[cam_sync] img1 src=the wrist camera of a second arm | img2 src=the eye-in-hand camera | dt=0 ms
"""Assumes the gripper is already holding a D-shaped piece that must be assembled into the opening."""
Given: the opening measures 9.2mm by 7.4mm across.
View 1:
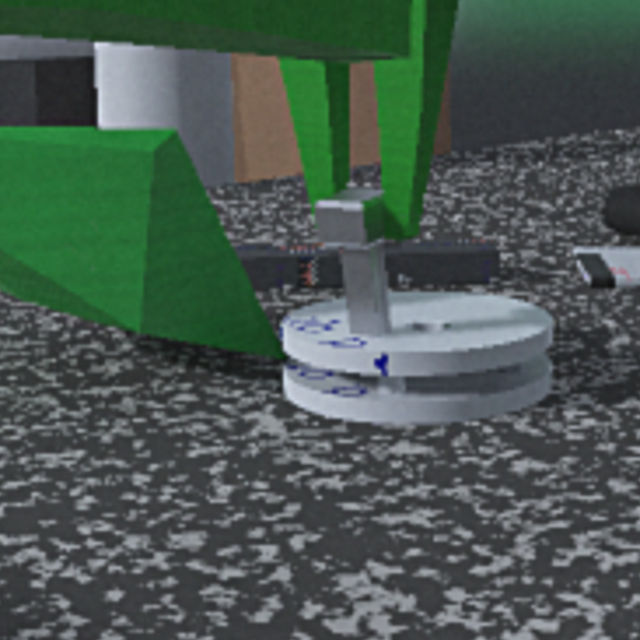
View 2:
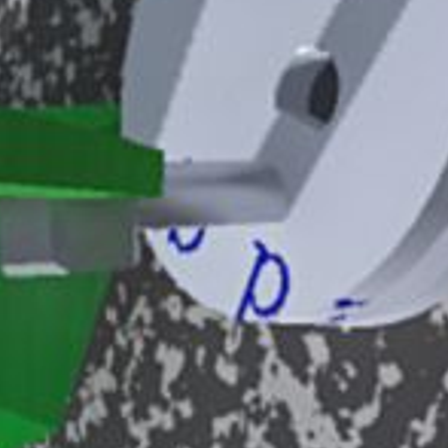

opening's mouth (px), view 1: (426, 326)
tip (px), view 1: (370, 331)
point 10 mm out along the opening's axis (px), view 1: (425, 277)
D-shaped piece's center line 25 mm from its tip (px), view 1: (356, 207)
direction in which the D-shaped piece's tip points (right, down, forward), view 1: [0.12, 0.96, 0.27]
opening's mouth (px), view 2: (305, 93)
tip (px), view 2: (259, 200)
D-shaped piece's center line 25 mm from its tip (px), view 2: (46, 209)
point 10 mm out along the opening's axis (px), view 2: (227, 76)
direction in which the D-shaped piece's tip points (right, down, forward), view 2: [0.75, -0.10, 0.66]
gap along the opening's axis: 0 mm
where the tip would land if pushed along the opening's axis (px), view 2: (262, 201)
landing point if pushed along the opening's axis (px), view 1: (370, 333)

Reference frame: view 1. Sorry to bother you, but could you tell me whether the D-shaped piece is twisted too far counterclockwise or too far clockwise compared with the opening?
Counterclockwise

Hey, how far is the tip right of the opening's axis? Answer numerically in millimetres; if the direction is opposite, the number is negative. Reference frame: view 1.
-11

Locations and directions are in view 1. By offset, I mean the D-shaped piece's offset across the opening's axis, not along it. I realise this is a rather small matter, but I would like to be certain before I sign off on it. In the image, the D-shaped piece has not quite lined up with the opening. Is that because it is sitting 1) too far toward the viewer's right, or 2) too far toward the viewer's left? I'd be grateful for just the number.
2

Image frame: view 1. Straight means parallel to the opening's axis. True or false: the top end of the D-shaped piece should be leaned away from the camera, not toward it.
True

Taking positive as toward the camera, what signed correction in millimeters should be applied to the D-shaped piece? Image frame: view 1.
-5 mm

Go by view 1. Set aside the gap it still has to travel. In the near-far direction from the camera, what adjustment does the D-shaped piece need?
Move it farther from the camera.

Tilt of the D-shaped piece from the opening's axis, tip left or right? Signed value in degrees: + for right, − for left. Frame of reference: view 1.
+5
